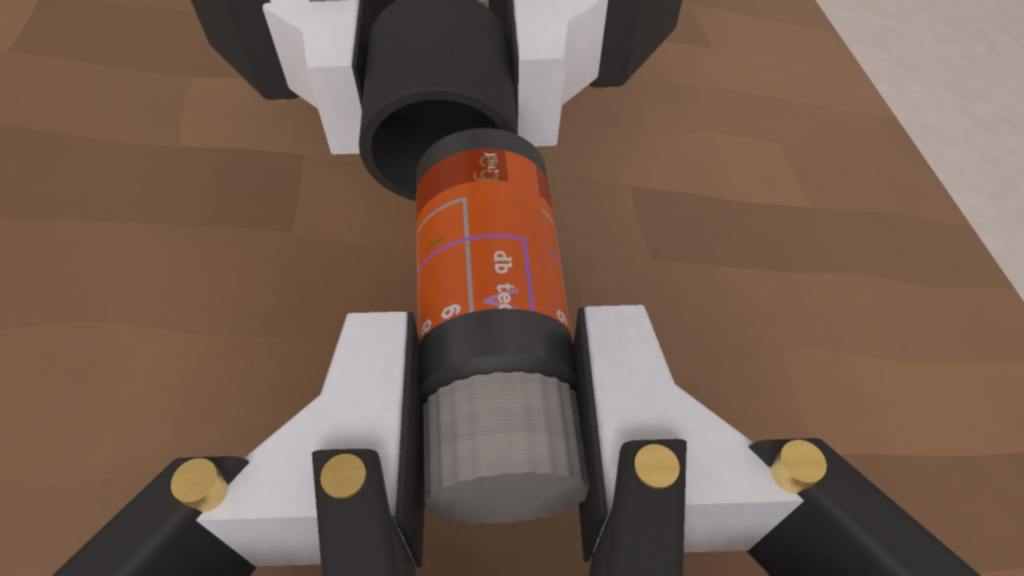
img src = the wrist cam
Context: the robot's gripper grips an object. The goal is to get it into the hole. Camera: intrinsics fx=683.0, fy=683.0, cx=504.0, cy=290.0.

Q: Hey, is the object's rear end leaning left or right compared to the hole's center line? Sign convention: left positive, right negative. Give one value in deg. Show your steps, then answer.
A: Leading end at [480, 167]
50 mm back along its center line: [505, 468]
If it were straight, that would be at [493, 467]
The difference has a component of 12.0 px right
At about 8.22 px/mm, that's 12.0 / 8.22 = 1.5 mm
Its rear end leans asin(1.5 / 50) = 2° that way, so its leading end points left
Answer: -2

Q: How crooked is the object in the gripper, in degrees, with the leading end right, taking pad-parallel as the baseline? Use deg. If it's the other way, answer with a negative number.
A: -3

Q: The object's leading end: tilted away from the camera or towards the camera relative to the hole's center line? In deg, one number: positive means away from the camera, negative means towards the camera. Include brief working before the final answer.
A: If it were straight, the object would be seen about 46° from end-on
It's seen about 46° from end-on
Its rear end leans 46 - 46 = 0°
Answer: 0

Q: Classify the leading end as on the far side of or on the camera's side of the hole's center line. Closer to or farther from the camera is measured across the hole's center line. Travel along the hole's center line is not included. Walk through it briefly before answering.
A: Leading end at [480, 167], hole at [439, 152]
Gap along the axis ≈ 5.6 mm
Pushed straight in, it lands at [479, 143]
Its miss has a component of 9.1 px towards the camera
Scale that way ≈ 4.38 px/mm
Offset = 9.1 / 4.38 = 2.1 mm
Answer: Camera's side

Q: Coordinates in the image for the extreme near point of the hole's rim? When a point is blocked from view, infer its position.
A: [436, 99]

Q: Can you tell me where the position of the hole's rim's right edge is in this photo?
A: [506, 152]

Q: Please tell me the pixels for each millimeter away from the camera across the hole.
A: 4.3

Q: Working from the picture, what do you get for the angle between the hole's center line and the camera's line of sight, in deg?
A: 44 degrees
